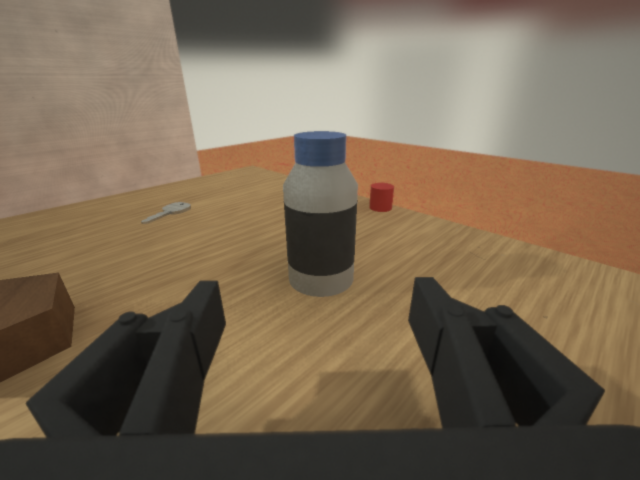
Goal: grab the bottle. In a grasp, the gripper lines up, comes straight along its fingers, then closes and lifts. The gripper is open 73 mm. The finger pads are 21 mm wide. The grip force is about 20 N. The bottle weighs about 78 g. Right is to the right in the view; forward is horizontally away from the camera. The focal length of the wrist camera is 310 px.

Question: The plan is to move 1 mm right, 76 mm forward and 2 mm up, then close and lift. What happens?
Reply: It's held firmly, and lifts cleanly.
